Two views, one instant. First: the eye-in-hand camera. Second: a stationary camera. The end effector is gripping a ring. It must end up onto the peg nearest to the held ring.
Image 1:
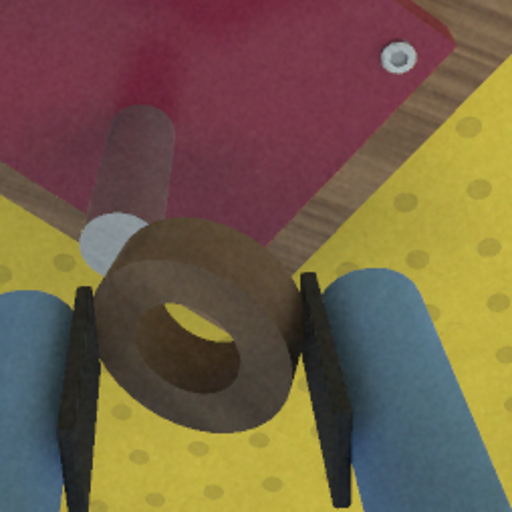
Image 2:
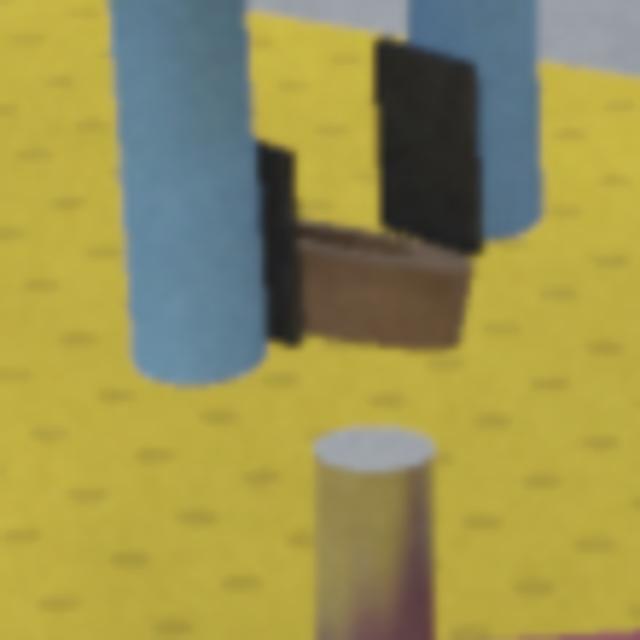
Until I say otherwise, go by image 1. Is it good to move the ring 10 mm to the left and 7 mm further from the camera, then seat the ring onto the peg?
No. Swing the ring's back end 16° to the right and 2° nearer to the camera, pivoting on its leading end. Then make that move, and guide it straight on.
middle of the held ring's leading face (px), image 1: (208, 299)
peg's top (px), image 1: (120, 246)
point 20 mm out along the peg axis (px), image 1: (91, 395)
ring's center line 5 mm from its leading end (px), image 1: (190, 339)
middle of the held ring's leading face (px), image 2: (334, 323)
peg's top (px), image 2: (374, 448)
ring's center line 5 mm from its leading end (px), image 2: (346, 256)
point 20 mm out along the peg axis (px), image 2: (372, 197)
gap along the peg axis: 14 mm
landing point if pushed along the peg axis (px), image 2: (336, 506)
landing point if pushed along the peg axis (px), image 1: (212, 204)
